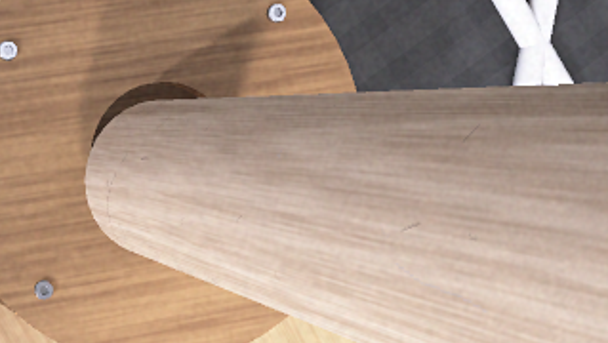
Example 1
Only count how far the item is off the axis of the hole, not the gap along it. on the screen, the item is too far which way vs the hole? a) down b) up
a
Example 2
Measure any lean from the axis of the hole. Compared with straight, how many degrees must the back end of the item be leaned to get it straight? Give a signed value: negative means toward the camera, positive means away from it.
-3°
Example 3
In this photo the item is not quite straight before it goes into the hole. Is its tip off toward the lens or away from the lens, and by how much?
Toward the lens, 3°
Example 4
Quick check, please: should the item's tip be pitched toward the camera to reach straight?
No
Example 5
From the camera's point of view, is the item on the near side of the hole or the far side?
The near side.
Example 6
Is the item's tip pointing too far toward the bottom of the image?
No
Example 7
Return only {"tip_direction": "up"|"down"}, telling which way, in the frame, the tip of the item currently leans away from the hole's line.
{"tip_direction": "up"}
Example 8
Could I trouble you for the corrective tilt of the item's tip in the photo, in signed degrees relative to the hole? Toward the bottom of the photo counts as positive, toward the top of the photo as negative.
+5°
